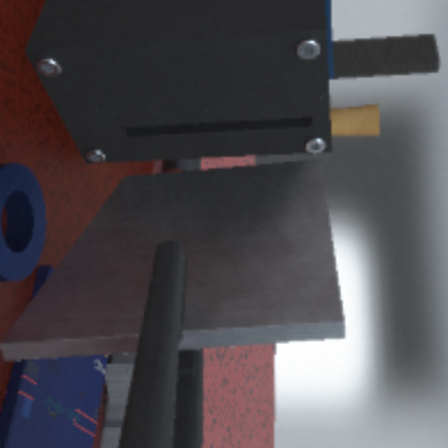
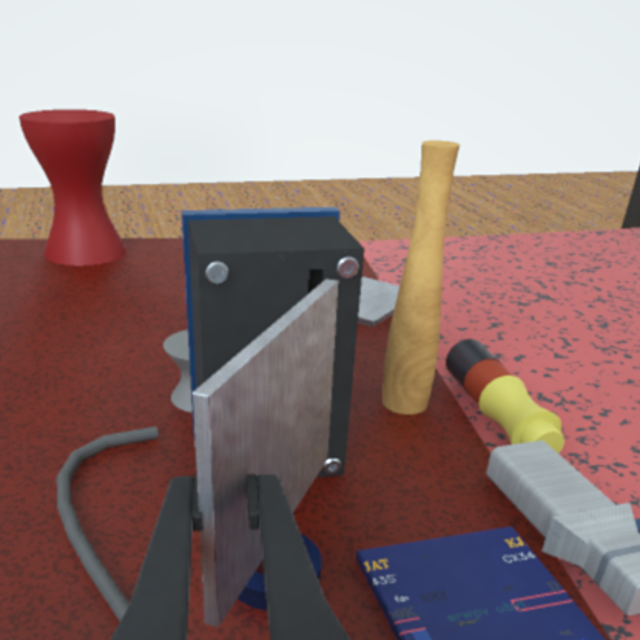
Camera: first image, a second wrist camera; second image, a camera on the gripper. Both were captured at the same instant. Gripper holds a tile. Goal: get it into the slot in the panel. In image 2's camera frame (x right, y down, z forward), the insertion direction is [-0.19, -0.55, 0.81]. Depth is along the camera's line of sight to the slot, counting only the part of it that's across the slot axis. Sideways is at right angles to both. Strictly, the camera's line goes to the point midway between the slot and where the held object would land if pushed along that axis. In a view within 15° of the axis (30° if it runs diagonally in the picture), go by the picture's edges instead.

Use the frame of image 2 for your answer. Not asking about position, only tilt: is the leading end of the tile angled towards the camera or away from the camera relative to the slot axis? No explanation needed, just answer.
Away
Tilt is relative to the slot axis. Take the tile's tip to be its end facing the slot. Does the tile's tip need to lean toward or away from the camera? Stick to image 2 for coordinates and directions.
It needs to lean toward the camera.
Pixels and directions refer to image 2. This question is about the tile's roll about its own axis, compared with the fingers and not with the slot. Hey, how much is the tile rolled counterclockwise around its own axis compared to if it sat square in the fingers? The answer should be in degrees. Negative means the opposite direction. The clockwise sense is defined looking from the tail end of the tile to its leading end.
0
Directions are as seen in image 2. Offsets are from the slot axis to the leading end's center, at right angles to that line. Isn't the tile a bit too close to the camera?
Yes
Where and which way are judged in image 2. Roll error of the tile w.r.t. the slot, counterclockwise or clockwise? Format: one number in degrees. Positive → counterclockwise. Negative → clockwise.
+1
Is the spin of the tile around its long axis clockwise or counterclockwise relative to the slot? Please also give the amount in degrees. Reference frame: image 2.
Counterclockwise, 1°
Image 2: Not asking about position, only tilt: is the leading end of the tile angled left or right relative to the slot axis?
Right
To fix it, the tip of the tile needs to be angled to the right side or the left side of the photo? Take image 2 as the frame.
It needs to be angled to the left side.
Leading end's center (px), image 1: [221, 173]
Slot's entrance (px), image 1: [216, 127]
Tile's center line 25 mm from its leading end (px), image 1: [212, 205]
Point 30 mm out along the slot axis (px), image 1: [207, 203]
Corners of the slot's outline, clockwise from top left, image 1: [123, 128], [310, 117], [311, 127], [127, 137]
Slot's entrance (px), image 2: [311, 359]
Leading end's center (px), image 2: [327, 375]
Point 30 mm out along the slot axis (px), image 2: [333, 401]
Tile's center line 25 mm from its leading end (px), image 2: [300, 407]
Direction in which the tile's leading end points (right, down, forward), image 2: [0.36, -0.47, 0.81]
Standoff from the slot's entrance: 18.4 mm
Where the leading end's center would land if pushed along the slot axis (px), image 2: [314, 350]
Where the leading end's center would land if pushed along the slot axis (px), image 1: [226, 128]
